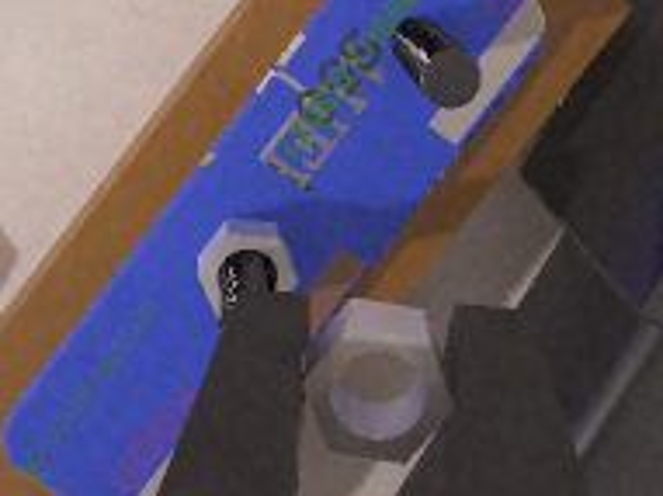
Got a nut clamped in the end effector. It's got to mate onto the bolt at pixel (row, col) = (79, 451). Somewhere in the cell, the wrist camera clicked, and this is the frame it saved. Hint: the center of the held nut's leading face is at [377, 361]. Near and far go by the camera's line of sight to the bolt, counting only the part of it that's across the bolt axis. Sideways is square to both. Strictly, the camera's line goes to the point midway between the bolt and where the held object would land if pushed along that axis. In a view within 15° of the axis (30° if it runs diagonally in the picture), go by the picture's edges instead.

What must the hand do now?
Tilt the nut's rear end 6° right and 4° away from the camera, pivoting on its leading end. Move the nut 21.8 mm right and 14.1 mm toward the camera. Then slide it straight on.
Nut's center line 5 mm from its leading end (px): [377, 386]
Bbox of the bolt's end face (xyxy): [421, 49, 481, 109]
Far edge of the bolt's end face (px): [464, 105]
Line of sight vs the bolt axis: 18°
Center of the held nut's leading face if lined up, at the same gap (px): [511, 144]
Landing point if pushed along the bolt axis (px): [346, 252]
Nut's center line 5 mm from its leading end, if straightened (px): [384, 387]
